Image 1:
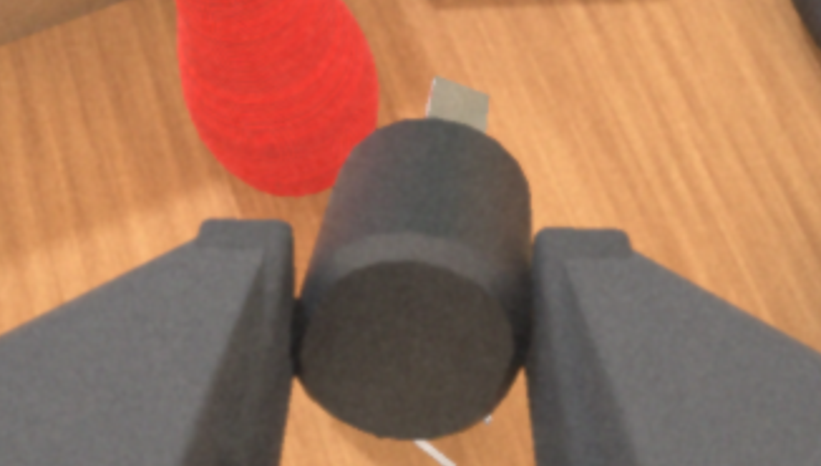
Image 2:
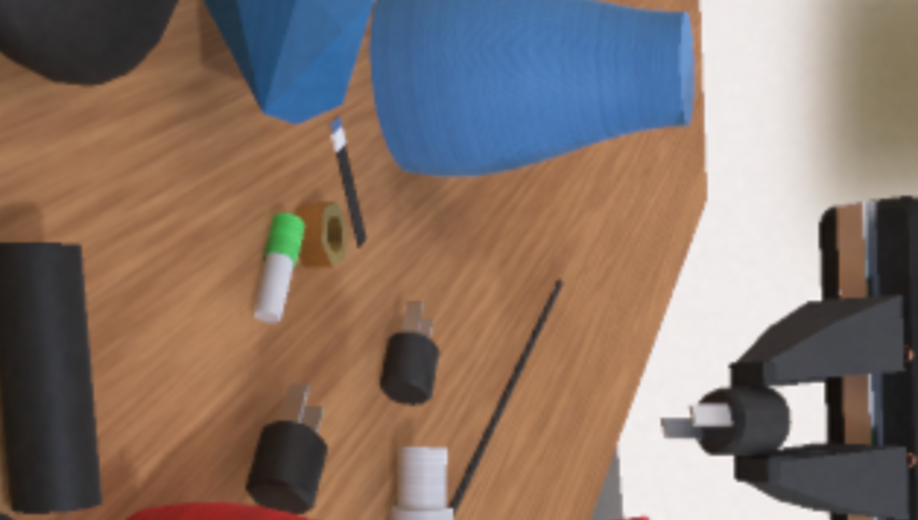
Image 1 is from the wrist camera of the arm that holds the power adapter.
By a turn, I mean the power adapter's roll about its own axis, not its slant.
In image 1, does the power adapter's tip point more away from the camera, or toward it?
Away

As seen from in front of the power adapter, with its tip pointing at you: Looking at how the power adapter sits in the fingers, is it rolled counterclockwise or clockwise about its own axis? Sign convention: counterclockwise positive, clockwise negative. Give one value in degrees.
19
